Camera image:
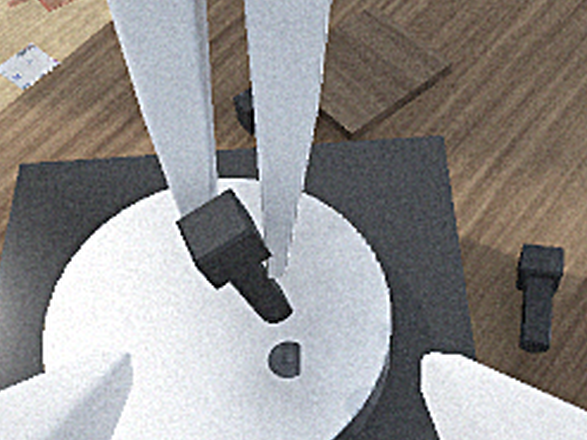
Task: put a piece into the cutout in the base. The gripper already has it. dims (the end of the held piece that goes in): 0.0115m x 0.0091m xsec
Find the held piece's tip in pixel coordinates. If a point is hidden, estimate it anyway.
[277, 305]

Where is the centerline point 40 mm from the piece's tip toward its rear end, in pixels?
[215, 229]

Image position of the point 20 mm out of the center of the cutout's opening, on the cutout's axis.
[282, 328]

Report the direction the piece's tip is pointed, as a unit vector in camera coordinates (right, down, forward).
[0.36, 0.49, 0.80]

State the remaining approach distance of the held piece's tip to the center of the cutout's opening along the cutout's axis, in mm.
26.6 mm

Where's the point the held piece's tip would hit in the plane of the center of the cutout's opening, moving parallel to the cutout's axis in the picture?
[285, 349]

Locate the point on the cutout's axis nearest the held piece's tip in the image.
[280, 316]

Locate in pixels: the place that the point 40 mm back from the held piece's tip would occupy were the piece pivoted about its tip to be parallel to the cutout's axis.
[261, 222]

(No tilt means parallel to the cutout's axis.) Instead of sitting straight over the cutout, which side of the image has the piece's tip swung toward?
Right

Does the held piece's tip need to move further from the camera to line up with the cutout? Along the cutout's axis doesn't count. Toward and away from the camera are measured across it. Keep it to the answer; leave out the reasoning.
No

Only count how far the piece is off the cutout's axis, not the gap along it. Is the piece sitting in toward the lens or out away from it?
out

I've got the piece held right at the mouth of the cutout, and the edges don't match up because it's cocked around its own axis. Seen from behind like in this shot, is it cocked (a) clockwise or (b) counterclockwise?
b

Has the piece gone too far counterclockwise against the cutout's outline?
Yes

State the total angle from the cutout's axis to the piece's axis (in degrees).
16 degrees
